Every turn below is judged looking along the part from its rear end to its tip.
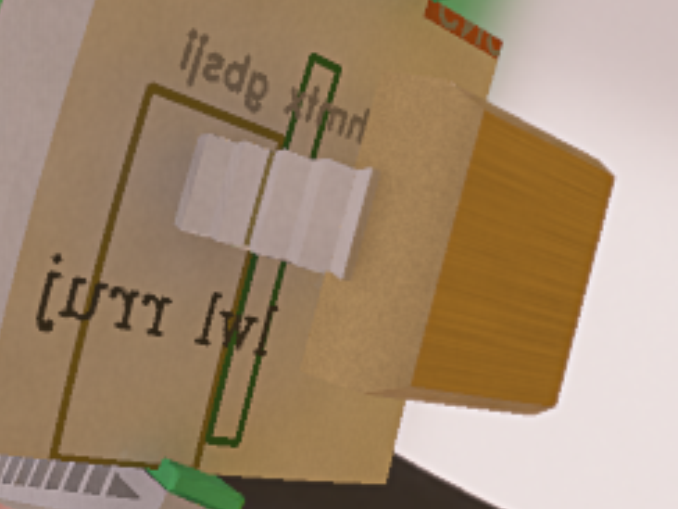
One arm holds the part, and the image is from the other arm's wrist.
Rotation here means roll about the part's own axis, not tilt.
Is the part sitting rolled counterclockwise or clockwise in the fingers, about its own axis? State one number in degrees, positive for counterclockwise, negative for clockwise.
-12

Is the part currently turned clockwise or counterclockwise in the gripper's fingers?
Clockwise
